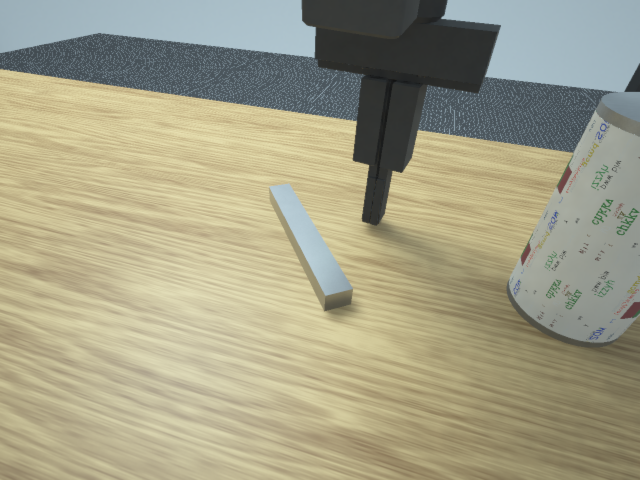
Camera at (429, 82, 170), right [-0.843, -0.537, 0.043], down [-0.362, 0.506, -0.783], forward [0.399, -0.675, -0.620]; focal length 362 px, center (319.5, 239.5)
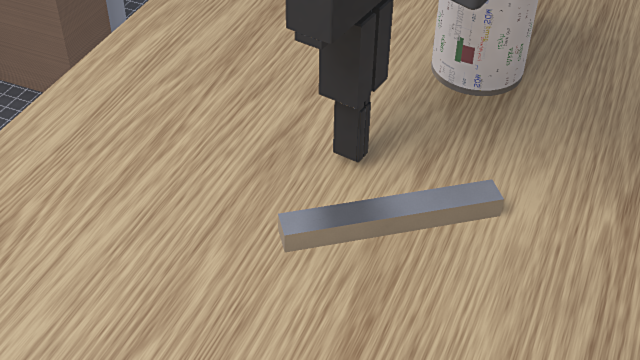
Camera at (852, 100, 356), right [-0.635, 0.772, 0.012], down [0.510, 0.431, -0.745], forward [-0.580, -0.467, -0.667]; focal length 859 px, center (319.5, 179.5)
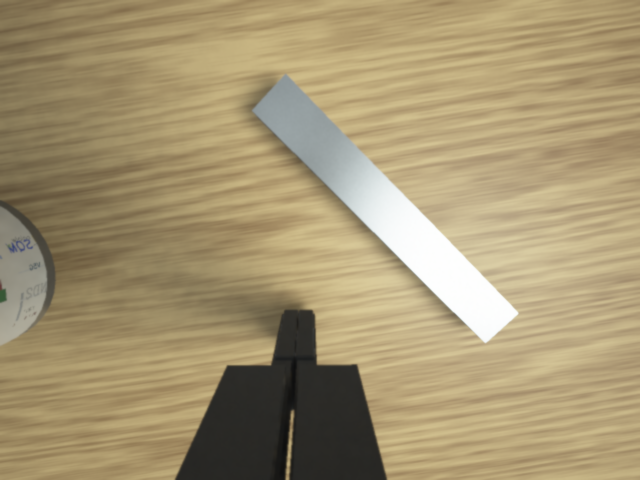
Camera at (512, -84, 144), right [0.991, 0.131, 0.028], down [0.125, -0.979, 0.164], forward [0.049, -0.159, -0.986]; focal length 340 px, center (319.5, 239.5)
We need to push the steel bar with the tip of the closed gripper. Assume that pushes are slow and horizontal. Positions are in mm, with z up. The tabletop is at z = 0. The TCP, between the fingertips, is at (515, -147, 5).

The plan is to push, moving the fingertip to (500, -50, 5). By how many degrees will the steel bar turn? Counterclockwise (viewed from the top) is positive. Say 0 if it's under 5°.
-16
